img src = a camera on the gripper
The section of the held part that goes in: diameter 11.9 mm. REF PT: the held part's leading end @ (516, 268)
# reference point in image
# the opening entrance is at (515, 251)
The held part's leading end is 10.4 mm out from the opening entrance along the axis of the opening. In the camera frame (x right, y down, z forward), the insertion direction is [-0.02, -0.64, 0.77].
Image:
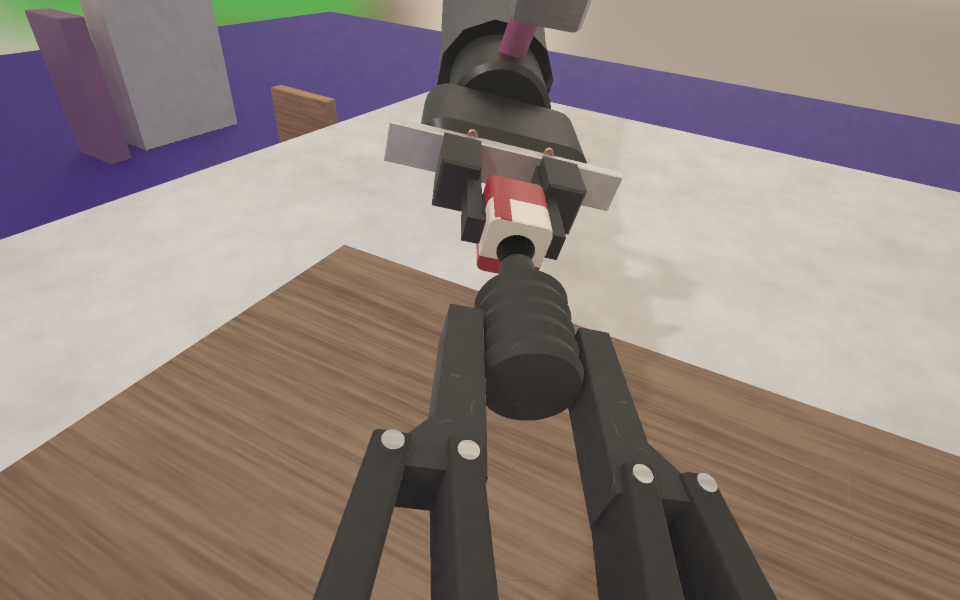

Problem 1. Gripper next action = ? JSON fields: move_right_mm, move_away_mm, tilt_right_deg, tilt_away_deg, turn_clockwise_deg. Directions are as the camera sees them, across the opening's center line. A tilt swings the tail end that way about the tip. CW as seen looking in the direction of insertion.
{"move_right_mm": 0.4, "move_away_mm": 0.5, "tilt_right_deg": 0, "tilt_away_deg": 0, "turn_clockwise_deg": 0}
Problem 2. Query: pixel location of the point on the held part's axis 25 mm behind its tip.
(522, 318)
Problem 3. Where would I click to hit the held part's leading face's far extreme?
(518, 281)
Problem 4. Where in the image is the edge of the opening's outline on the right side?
(535, 248)
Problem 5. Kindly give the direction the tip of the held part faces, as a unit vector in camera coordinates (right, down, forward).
[-0.02, -0.64, 0.77]
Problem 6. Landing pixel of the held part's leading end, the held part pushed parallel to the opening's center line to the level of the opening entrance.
(514, 250)
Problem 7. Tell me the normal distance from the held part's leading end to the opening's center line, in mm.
0.6
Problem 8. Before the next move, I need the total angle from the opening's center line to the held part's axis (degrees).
0
